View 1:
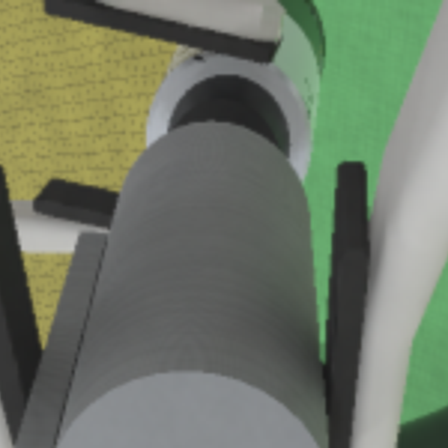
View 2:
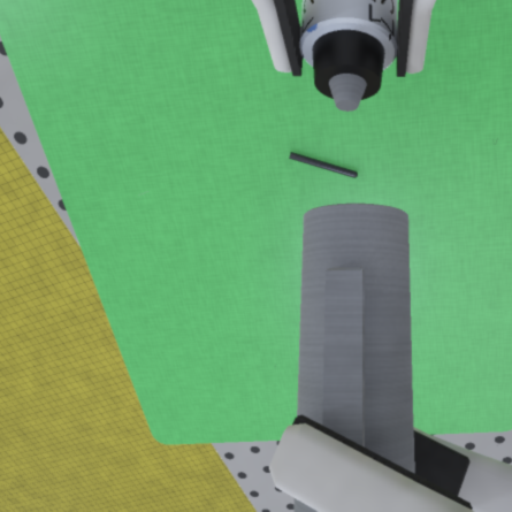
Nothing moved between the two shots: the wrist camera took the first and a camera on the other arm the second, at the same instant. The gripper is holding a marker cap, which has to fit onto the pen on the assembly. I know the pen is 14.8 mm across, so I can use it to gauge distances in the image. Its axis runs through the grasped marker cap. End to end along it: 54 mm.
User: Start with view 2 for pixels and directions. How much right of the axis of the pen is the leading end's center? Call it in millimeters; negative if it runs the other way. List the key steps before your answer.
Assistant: Leading end at (356,215), pen at (347,105)
Gap along the axis ≈ 22.0 mm
Pushed straight on, it lands at (358,108)
Its miss has a component of 11.7 px right
Scale that way ≈ 5.11 px/mm
Offset = 11.7 / 5.11 = 2.3 mm
Final answer: +2.3

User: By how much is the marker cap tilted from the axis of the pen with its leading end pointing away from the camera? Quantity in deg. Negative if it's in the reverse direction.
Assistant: -4

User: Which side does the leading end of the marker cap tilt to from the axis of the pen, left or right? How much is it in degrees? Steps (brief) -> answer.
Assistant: Leading end at (356,215)
30 mm back along its center line: (355,390)
If it were straight, that would be at (352,392)
The difference has a component of 3.3 px right
At about 6.06 px/mm, that's 3.3 / 6.06 = 0.5 mm
Its tail end leans asin(0.5 / 30) = 1° that way, so its leading end points left
Final answer: 1 deg left

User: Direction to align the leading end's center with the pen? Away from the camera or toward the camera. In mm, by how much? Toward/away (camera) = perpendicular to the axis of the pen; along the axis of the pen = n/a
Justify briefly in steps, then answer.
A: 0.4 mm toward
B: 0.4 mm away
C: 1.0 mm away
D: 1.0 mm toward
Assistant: View 2: leading end at (356,215), pen at (347,105)
View 1: leading end at (213,227), pen at (219,176)
Let g be the gap along the axis, d the offset away from view 2's camera, and s the offset to the right in view 2
s ≈ 2.3 mm
In view 2 it looks 19.6 mm out along the axis: 0.87 g + 0.49 d - 0.01 s = 19.6
In view 1 it looks 0.8 mm across the axis (right is positive): 1.0 d - 0.08 s = 0.8
Solving: g = 22.0 mm, d = 1.0 mm
Final answer: D

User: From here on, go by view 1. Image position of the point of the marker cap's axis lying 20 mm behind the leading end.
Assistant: (206,308)

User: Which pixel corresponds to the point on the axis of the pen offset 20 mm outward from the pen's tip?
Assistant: (200,241)

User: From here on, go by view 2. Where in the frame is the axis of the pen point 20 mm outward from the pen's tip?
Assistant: (344,203)

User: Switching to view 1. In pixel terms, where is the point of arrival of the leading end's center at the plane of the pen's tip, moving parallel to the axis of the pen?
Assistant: (232,157)

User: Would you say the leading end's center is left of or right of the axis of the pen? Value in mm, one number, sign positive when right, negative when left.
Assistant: +0.8

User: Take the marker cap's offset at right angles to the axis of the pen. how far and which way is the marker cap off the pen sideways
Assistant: 0.8 mm right
